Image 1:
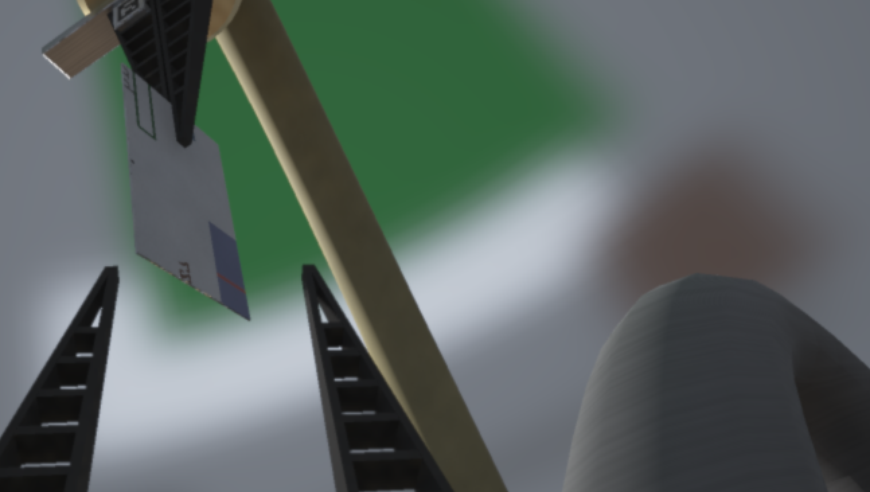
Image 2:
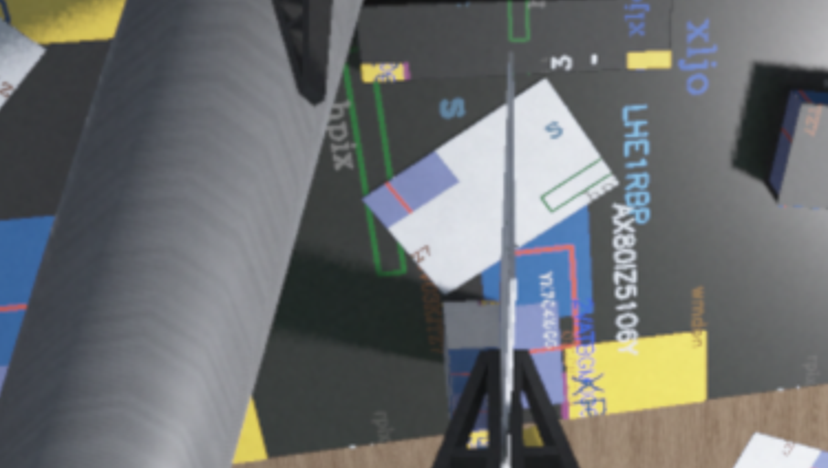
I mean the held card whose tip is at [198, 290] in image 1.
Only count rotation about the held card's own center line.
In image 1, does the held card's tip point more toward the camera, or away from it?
toward
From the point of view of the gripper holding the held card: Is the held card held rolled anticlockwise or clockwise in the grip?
clockwise
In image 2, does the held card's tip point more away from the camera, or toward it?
away
